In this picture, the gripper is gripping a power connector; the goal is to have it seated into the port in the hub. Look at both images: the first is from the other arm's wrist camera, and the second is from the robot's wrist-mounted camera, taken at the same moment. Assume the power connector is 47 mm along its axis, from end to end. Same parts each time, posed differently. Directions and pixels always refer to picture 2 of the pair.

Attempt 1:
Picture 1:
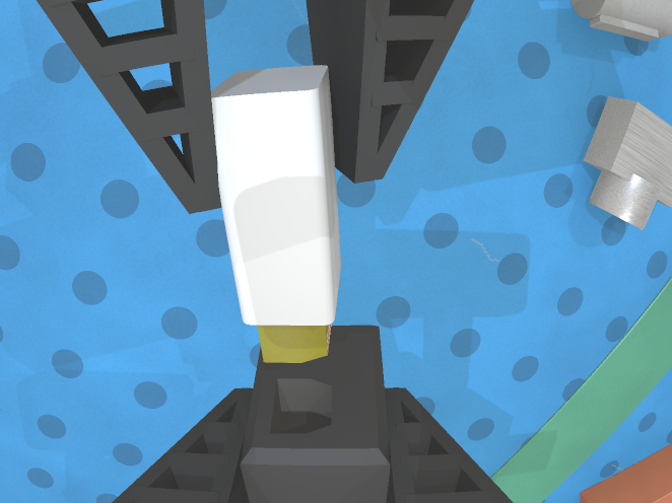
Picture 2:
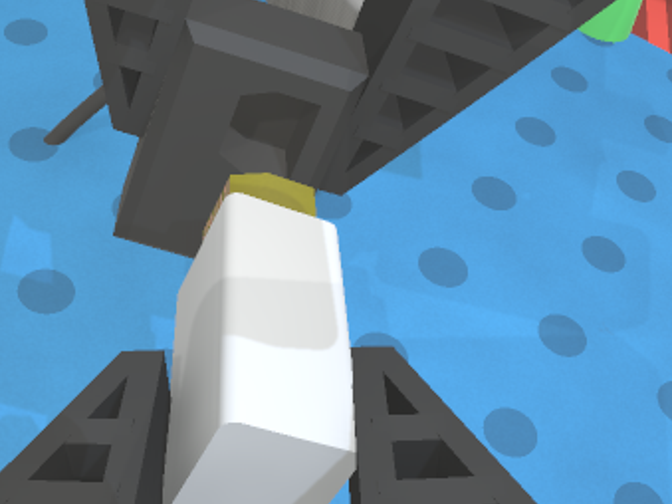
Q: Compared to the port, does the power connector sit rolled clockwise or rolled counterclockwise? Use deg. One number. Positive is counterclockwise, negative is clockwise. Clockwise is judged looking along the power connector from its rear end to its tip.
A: -4
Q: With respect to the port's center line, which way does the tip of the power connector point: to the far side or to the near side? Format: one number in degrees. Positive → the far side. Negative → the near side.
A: -1
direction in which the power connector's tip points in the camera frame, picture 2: [0.03, -0.57, 0.82]
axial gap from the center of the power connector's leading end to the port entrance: 13 mm

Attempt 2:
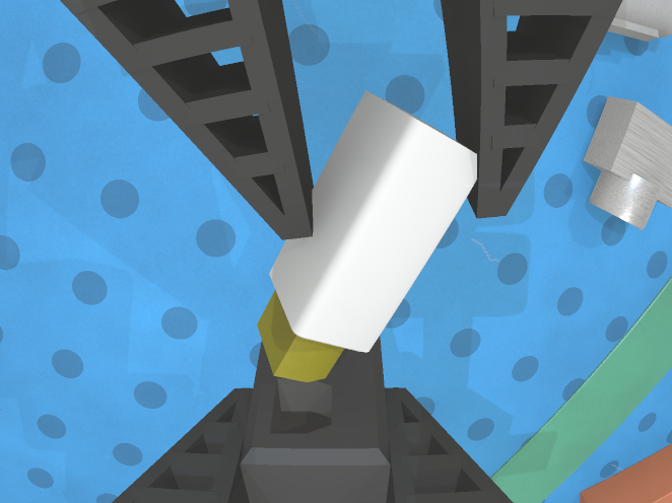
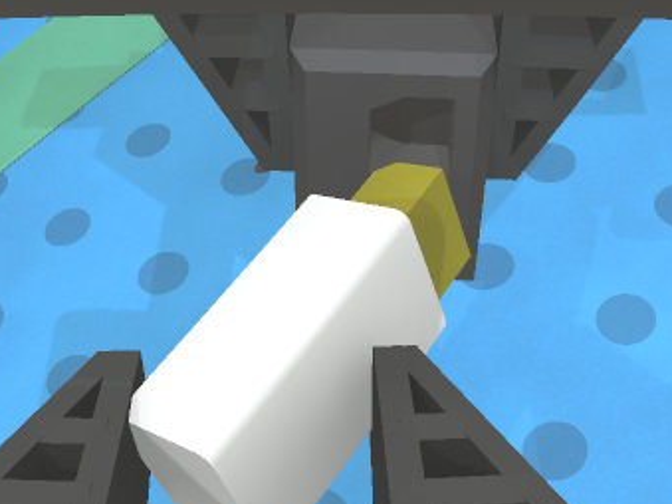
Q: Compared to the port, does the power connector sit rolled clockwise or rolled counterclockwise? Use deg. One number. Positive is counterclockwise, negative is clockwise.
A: 18
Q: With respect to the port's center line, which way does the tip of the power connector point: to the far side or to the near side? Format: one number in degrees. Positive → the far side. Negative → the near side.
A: -9
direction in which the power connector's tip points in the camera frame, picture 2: [0.61, -0.62, 0.49]
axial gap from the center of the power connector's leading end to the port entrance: 12 mm

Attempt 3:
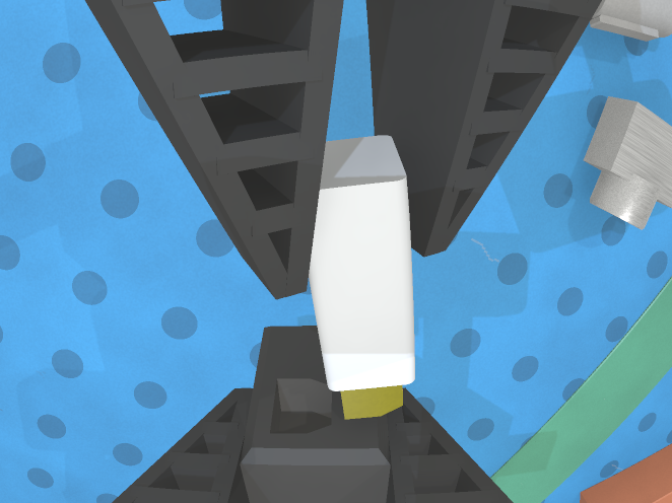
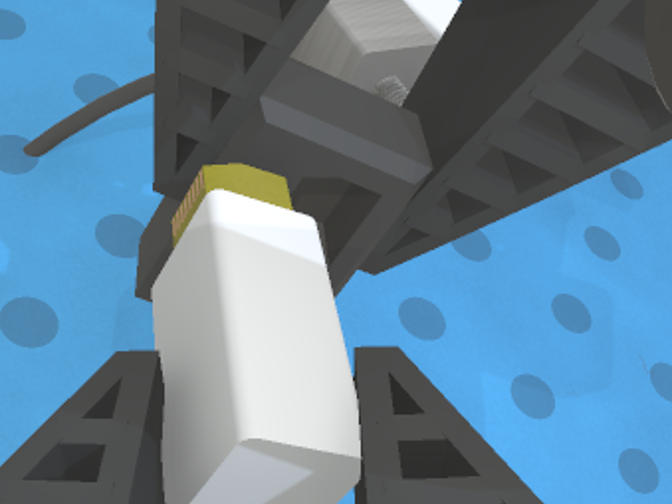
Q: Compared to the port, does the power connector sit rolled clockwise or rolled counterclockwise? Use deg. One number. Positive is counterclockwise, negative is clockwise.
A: 1
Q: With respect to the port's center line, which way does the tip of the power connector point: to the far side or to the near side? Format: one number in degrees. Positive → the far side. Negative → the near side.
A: -3
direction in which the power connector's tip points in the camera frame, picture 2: [-0.08, -0.62, 0.78]
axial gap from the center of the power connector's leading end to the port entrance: 2 mm
